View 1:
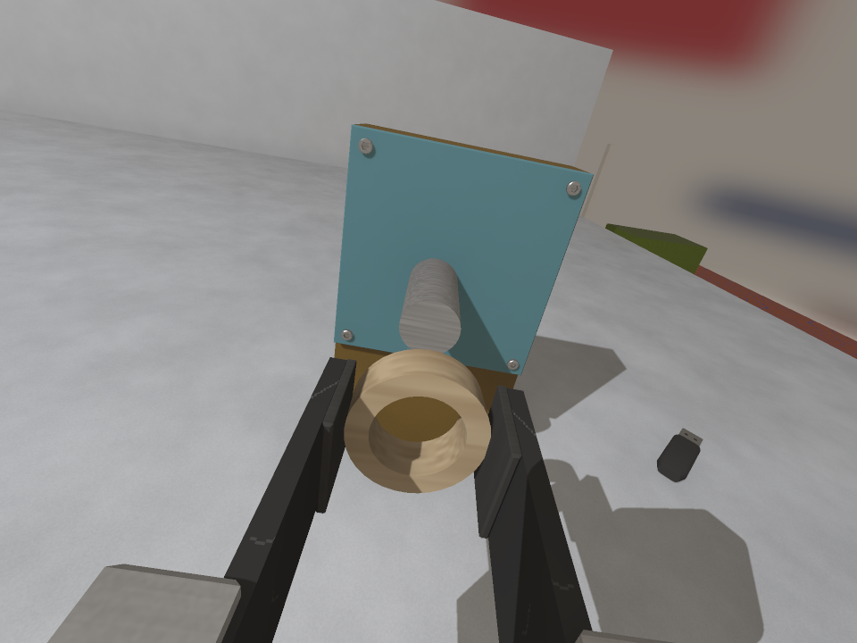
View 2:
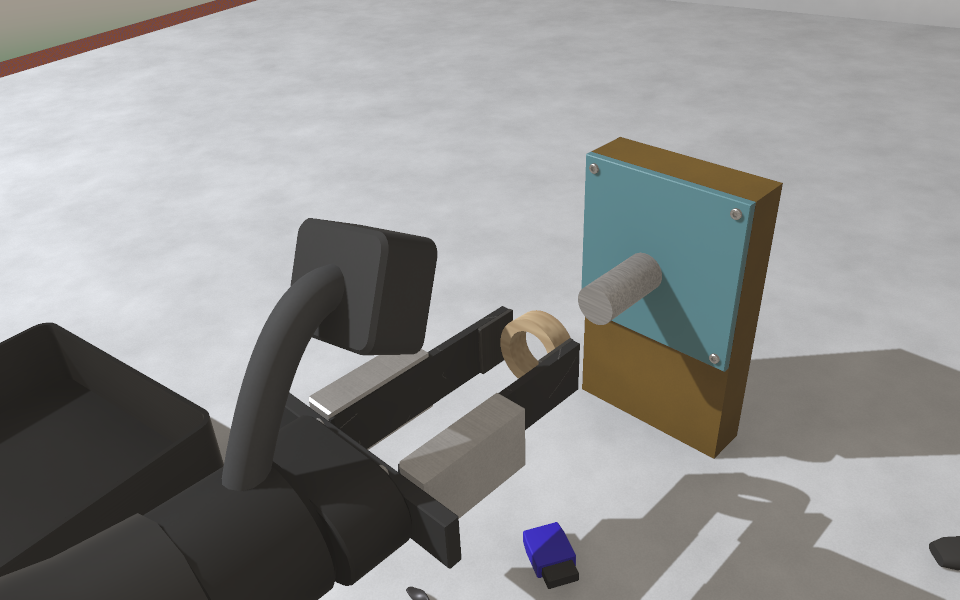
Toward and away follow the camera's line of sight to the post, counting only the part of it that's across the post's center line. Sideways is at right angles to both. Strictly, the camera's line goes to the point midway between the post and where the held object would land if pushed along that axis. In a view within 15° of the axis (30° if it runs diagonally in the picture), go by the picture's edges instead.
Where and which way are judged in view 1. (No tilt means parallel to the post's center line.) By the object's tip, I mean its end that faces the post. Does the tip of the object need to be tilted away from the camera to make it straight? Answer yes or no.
no

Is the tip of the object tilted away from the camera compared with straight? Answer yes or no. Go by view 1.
yes

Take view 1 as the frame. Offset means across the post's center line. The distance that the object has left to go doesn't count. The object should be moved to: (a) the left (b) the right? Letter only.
b

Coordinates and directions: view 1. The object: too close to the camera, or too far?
Too far

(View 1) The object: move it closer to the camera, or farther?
Closer

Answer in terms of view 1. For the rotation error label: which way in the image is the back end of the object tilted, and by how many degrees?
Right, 3.3°
